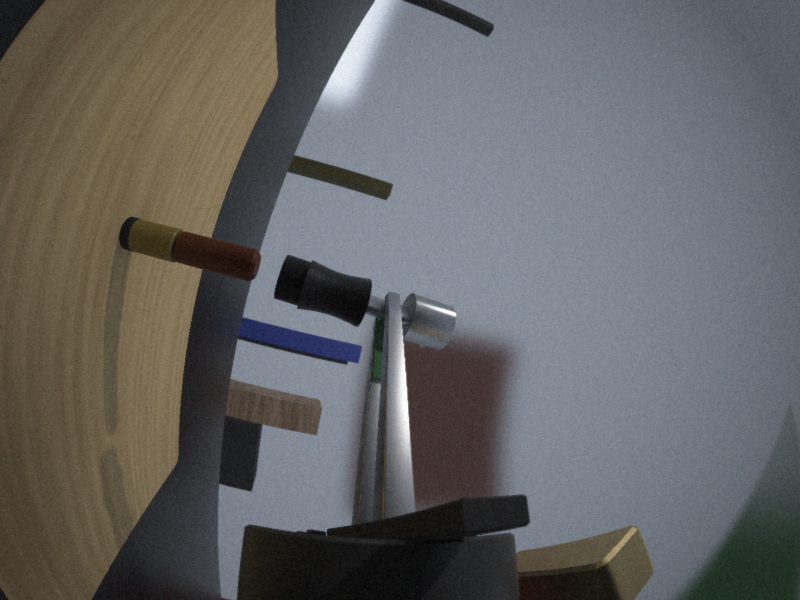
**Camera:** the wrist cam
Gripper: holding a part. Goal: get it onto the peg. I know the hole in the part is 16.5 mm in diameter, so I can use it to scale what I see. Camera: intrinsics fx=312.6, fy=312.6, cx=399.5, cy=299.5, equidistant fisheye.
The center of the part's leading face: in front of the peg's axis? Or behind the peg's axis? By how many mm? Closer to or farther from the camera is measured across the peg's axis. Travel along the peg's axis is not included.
Unclear from this view: probably between 10 mm in front and 1 mm behind. I'd look again from closer, or from another side.
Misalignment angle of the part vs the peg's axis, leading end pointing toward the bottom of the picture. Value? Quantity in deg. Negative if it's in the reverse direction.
-3
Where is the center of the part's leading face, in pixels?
(280, 276)
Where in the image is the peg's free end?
(257, 266)
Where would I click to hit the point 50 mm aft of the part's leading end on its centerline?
(382, 308)
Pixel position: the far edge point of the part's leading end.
(282, 276)
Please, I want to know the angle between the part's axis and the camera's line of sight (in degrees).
84 deg
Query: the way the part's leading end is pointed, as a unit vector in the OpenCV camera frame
[-0.91, -0.30, -0.29]
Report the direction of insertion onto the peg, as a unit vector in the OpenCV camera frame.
[-0.93, -0.24, -0.28]
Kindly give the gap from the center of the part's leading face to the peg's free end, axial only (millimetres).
14 mm
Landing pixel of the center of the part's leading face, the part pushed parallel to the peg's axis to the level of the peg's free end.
(253, 269)
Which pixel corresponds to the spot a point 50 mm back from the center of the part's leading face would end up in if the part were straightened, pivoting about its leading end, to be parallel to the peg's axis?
(384, 302)
